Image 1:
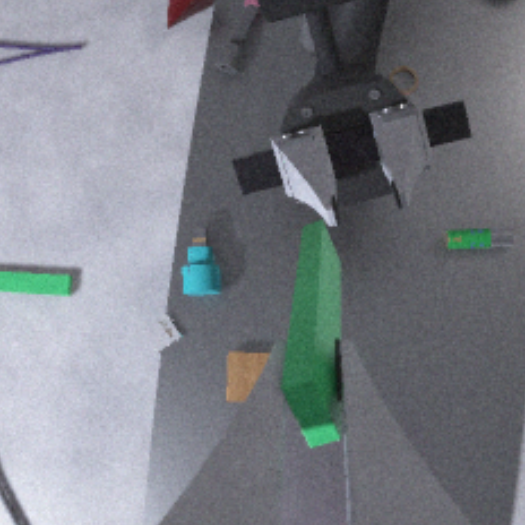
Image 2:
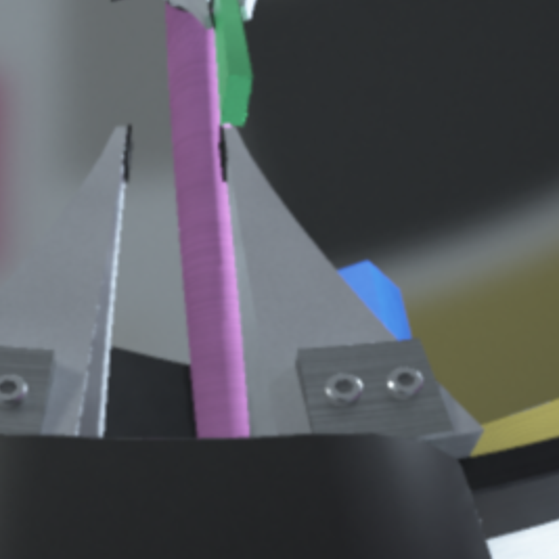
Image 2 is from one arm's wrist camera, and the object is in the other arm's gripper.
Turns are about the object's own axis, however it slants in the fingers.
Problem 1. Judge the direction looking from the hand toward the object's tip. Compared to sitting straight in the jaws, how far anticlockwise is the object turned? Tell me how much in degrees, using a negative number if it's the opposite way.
22

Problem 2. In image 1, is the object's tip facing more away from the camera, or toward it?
Away

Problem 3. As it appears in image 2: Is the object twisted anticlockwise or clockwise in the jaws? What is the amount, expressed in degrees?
22° clockwise

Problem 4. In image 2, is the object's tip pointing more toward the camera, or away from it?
Toward

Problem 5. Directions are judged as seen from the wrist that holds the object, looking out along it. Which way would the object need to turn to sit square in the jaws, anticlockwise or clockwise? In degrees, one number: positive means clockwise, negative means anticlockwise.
22
